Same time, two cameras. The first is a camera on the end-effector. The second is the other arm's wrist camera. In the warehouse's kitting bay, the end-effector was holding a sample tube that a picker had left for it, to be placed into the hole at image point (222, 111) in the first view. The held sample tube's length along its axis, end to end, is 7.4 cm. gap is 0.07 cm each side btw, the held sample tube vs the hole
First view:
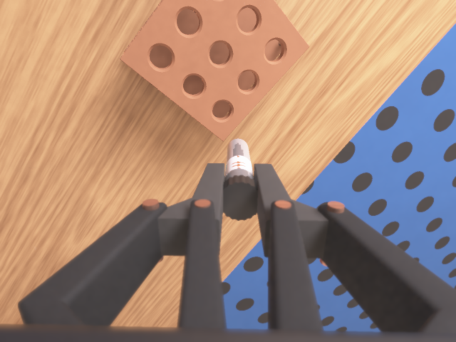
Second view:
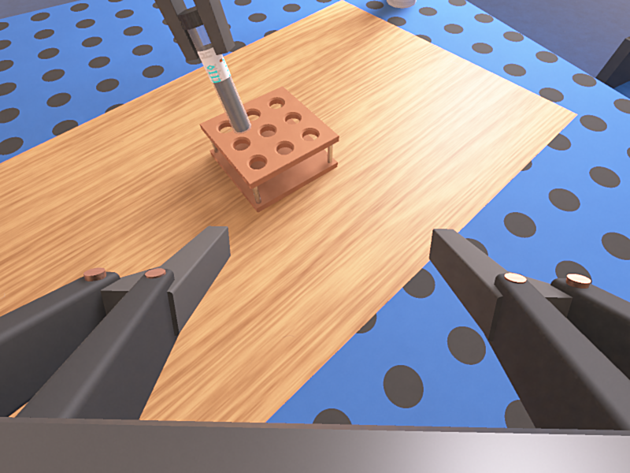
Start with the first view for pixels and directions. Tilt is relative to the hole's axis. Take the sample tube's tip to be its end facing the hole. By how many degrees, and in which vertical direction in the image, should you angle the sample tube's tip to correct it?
10° up
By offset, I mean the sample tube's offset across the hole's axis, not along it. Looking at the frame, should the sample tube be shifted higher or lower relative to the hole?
Higher
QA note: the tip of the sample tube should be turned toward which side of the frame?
Left
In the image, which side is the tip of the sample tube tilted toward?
Right
